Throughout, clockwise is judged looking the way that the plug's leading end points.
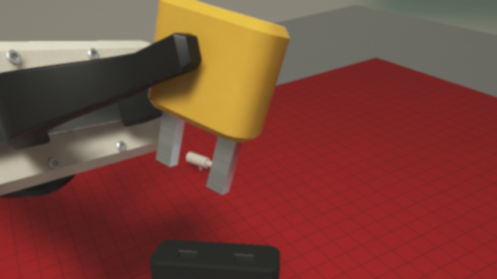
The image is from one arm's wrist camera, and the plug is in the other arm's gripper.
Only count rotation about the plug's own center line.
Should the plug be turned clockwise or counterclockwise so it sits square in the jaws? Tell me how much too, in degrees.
3 degrees clockwise

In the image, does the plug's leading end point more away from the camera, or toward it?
Away
